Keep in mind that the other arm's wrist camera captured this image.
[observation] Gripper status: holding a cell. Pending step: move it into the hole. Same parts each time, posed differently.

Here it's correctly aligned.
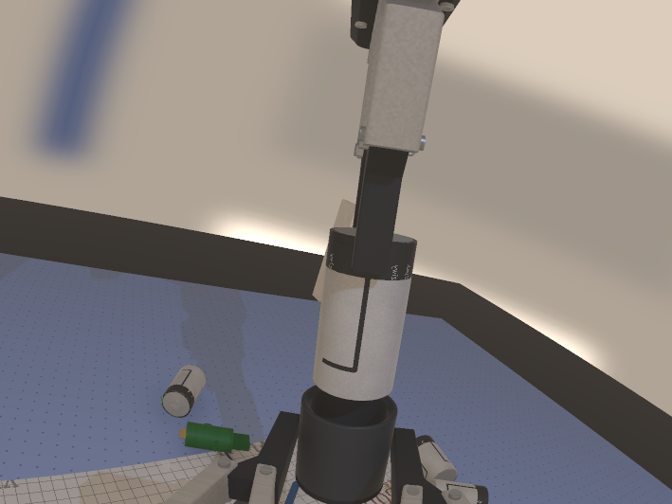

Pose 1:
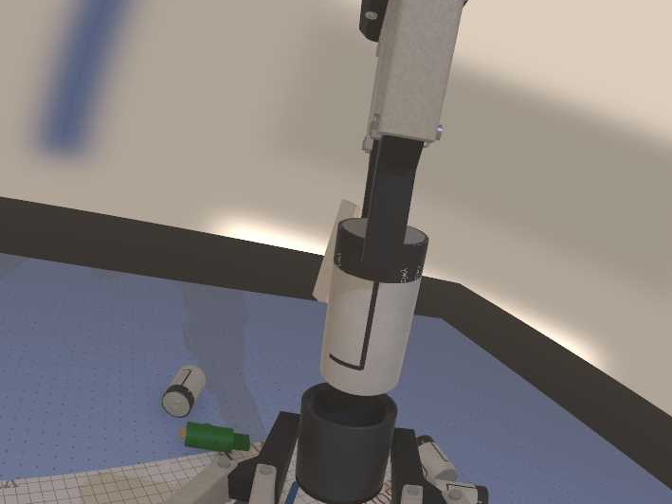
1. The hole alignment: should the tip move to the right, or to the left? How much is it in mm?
2.1 mm left
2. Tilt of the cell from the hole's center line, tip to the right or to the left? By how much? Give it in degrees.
1° left
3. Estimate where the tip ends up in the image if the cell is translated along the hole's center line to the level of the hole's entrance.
[355, 400]
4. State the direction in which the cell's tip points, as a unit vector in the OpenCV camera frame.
[-0.15, 0.91, 0.39]

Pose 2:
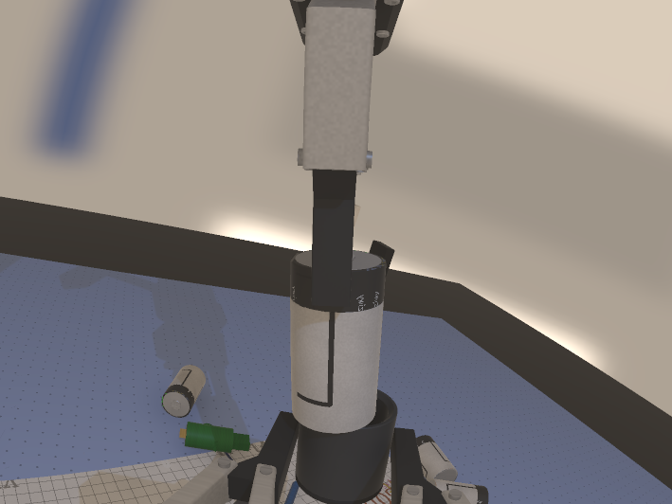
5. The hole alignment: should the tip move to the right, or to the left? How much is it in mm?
6.1 mm right
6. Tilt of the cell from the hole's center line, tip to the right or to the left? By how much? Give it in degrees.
5° right
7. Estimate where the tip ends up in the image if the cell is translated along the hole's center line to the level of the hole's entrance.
[333, 413]
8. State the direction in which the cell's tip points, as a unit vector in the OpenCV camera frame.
[-0.05, 0.95, 0.30]

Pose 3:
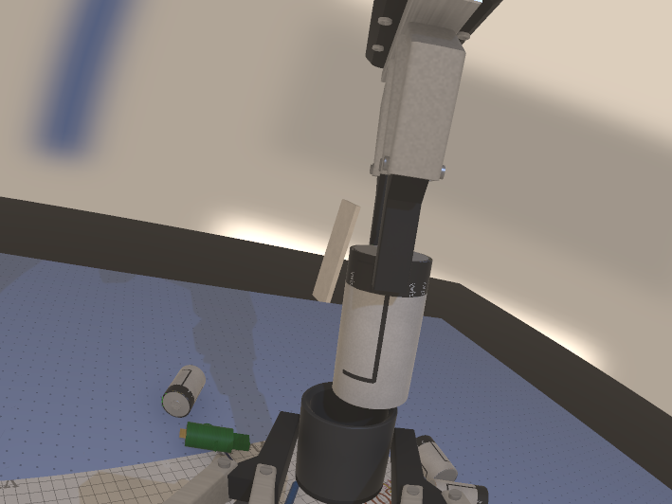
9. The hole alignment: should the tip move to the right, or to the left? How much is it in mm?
7.7 mm left
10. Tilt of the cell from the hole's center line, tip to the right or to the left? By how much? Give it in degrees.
0°
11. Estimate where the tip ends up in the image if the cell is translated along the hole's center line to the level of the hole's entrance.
[369, 396]
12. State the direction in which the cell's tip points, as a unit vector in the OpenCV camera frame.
[-0.14, 0.96, 0.24]

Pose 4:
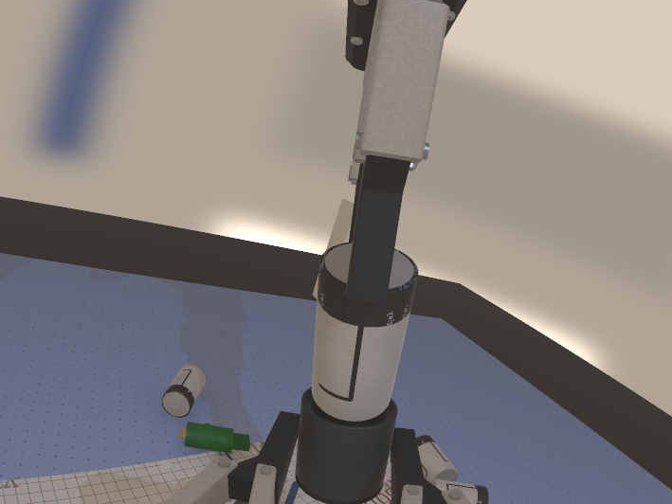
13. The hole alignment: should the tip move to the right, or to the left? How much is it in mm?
0.1 mm right
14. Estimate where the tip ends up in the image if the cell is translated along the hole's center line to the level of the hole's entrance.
[349, 402]
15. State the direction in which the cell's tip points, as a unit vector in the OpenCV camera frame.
[-0.12, 0.83, 0.55]
